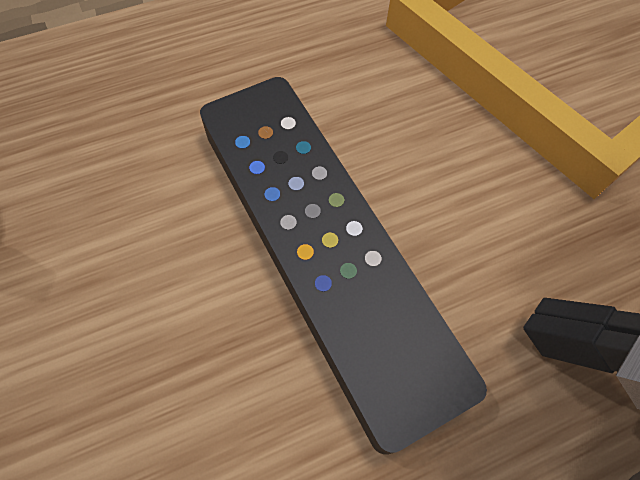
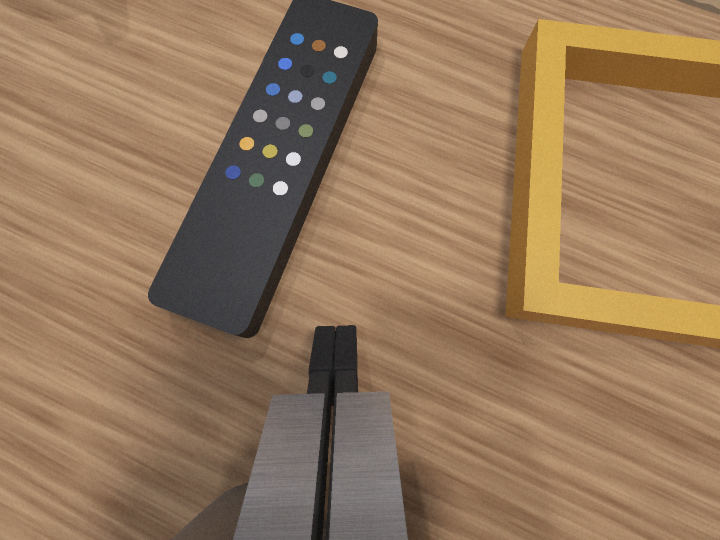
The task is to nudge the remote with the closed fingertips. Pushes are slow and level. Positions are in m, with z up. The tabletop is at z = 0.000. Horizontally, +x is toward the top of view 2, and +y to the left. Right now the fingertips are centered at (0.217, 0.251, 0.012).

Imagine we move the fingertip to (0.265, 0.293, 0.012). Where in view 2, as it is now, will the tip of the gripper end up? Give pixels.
(247, 239)

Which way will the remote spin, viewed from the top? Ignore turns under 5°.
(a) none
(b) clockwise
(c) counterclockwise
b
